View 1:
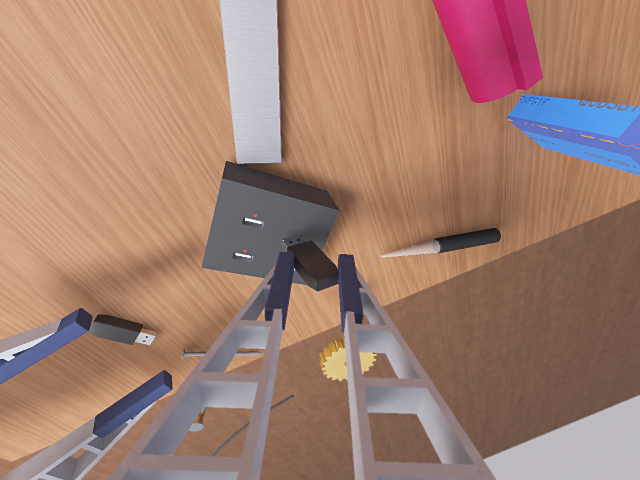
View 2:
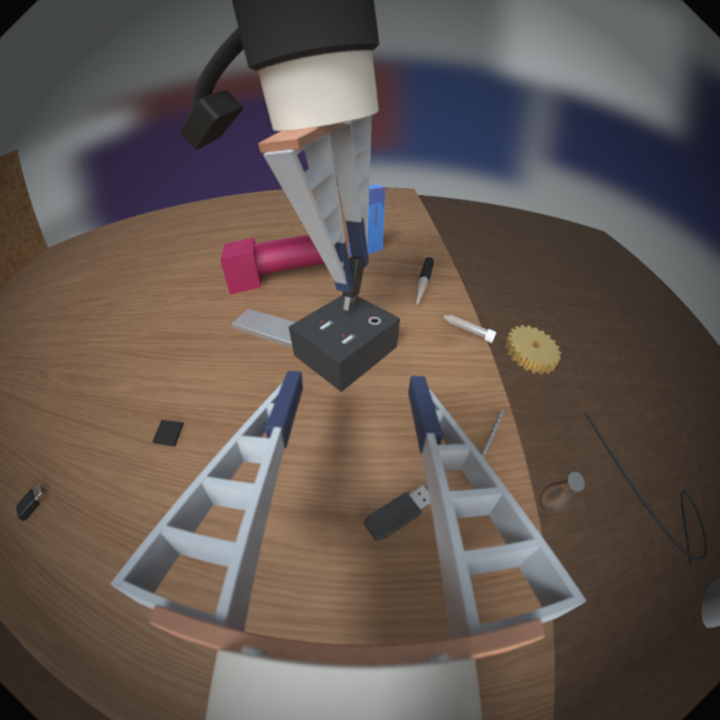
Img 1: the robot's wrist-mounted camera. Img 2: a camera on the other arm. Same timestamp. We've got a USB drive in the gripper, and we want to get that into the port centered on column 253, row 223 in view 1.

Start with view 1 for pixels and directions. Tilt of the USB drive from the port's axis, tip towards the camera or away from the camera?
Towards

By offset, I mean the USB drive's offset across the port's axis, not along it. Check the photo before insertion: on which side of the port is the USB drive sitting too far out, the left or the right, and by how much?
The right, 20.7 mm

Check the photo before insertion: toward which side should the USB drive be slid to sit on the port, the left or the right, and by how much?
The left, 20.7 mm

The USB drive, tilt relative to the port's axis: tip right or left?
Left

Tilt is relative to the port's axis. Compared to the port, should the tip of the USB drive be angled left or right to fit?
Right.

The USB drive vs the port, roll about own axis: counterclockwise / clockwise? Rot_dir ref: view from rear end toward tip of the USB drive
Counterclockwise

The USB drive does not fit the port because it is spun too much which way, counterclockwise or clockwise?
counterclockwise

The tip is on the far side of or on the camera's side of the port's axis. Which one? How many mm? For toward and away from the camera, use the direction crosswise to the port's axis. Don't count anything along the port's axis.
Far side, 11.6 mm

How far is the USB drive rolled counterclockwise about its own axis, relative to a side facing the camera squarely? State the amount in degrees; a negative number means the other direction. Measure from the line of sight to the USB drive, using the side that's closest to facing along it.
-33
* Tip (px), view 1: (290, 239)
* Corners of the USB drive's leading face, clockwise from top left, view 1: (281, 238), (299, 234), (299, 240), (281, 244)
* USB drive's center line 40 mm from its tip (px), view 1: (324, 277)
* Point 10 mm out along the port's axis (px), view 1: (253, 231)
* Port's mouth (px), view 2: (326, 325)
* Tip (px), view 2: (348, 308)
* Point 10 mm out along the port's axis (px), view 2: (325, 315)
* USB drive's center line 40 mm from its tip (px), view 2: (356, 262)
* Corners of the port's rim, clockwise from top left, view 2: (318, 327), (329, 320), (333, 322), (322, 329)
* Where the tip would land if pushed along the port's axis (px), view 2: (348, 313)
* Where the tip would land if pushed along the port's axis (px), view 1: (289, 235)

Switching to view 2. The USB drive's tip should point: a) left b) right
b

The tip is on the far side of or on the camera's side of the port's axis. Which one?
Far side

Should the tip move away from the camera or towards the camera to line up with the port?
Towards

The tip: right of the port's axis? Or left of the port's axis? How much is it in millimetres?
Right, 19.3 mm

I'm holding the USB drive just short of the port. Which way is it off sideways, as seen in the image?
Right.
